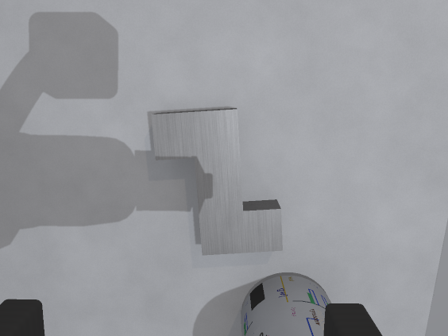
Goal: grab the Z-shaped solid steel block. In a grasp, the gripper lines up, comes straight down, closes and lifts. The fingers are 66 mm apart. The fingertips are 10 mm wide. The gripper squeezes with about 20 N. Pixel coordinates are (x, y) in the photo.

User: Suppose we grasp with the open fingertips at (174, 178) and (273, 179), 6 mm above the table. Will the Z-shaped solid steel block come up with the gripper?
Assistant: Yes
